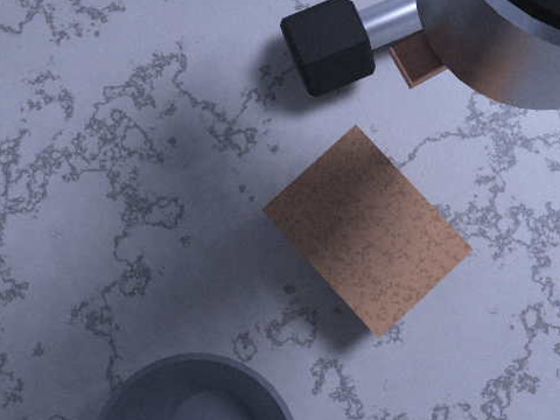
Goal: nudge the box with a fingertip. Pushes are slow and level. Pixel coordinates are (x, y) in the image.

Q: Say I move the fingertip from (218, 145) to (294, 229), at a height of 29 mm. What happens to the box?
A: It slides, and turns counterclockwise by about 15° (seen from above).
